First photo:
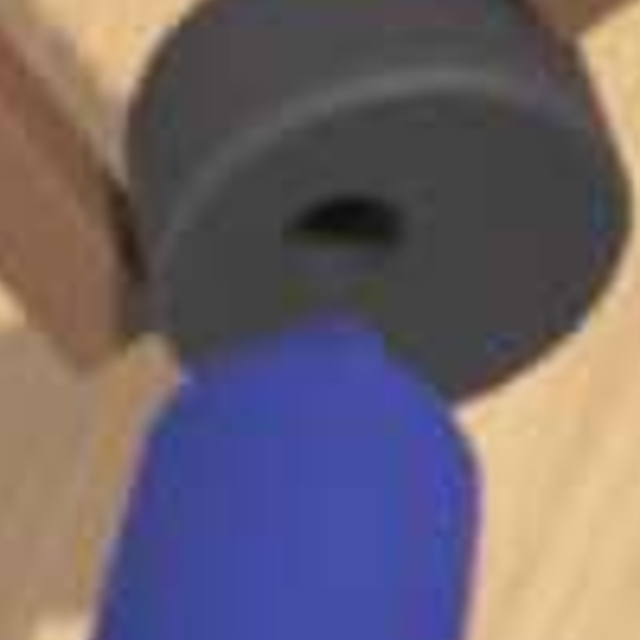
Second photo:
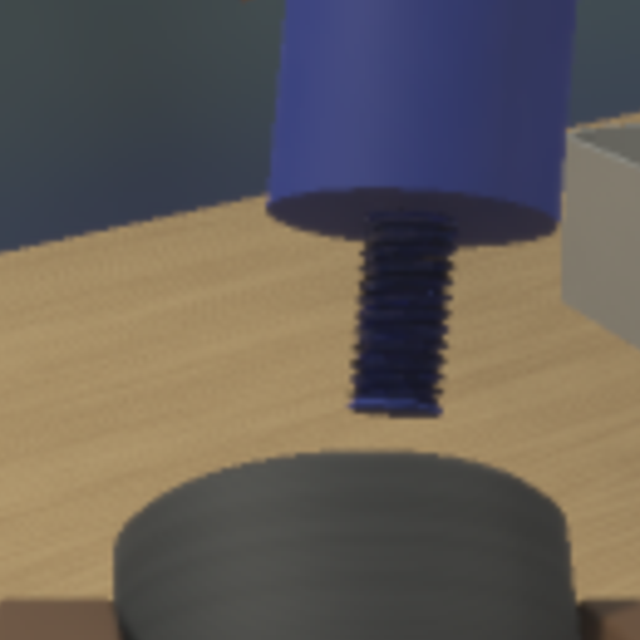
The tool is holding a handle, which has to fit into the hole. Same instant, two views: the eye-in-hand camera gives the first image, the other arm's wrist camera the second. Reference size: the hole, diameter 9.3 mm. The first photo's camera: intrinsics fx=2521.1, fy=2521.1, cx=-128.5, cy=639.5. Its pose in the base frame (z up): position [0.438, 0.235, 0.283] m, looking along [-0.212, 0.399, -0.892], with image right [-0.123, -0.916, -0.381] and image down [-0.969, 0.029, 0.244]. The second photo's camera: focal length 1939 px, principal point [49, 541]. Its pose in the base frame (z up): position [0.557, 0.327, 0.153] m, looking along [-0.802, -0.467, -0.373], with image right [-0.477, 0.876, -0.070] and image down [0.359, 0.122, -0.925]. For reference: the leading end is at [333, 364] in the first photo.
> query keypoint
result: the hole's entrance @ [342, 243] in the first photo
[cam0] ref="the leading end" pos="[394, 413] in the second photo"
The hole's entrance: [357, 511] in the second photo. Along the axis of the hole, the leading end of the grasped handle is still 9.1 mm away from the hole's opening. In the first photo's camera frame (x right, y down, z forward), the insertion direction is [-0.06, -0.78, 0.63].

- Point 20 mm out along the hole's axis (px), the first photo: [394, 440]
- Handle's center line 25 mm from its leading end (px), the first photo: [292, 572]
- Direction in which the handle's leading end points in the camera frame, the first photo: [0.24, -0.62, 0.74]
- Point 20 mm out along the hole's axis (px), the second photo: [343, 286]
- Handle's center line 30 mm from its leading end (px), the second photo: [425, 45]
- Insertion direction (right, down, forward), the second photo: [0.00, 0.93, -0.37]
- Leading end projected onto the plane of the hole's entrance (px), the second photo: [401, 517]
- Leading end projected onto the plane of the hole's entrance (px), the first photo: [312, 278]

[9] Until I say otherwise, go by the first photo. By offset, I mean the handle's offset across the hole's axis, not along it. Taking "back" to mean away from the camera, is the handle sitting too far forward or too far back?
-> too far back

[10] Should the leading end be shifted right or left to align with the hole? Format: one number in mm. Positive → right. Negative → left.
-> 3

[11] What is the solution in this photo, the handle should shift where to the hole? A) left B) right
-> B

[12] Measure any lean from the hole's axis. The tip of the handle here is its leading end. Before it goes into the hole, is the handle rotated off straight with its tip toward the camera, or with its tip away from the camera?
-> It's rotated with its tip away from the camera.

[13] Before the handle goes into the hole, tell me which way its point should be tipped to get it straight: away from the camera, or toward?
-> Toward

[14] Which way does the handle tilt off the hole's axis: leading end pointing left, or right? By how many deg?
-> Right, 13°
